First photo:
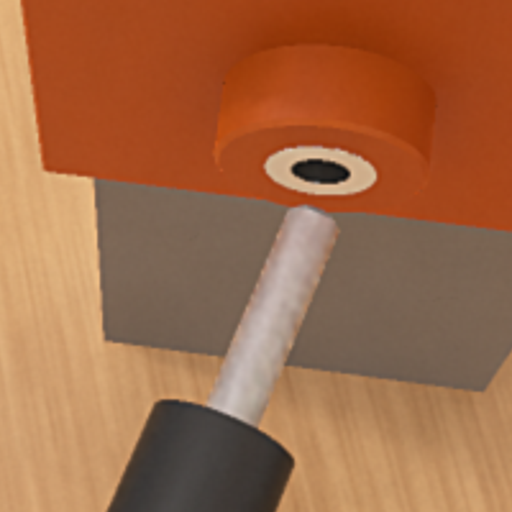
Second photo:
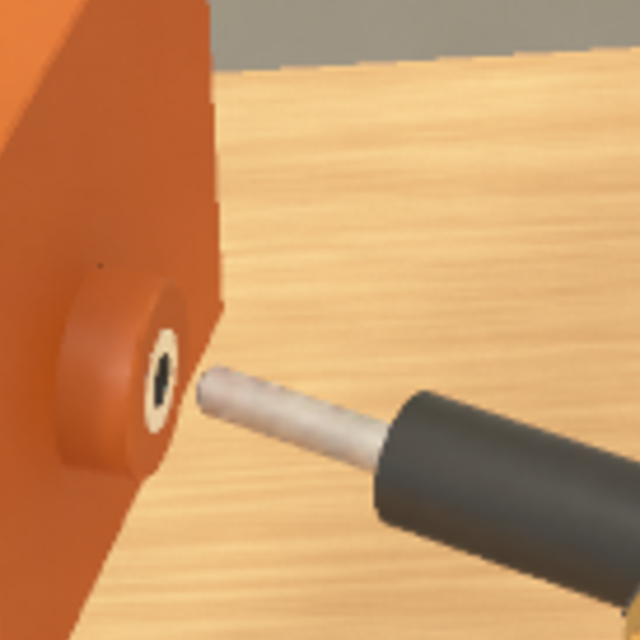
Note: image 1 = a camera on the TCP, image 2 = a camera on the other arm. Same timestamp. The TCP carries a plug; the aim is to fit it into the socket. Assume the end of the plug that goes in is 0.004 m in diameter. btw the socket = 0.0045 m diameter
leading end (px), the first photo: x=315, y=215
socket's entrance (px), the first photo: x=320, y=171
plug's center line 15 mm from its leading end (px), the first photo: x=239, y=397
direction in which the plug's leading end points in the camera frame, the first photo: [0.40, -0.84, 0.36]
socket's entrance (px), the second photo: x=160, y=380
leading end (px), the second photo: x=204, y=387
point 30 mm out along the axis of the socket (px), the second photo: x=540, y=443
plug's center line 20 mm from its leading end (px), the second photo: x=431, y=466
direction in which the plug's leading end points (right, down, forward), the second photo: [-0.80, -0.21, 0.56]
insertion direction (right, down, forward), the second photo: [-0.93, -0.11, 0.35]
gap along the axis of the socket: 3.6 mm
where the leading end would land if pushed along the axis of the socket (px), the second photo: x=160, y=380
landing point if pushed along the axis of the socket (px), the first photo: x=320, y=171

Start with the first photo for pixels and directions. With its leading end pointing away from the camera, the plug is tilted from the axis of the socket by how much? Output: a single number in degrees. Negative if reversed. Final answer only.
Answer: 2

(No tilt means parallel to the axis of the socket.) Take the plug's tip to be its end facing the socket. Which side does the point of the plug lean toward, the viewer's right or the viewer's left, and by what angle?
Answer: The viewer's right, 15°

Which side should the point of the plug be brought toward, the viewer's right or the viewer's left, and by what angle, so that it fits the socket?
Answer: The viewer's left, 15°

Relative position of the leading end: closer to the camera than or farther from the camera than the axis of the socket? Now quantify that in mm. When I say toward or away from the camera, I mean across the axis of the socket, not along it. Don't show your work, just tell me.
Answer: 0.0 mm
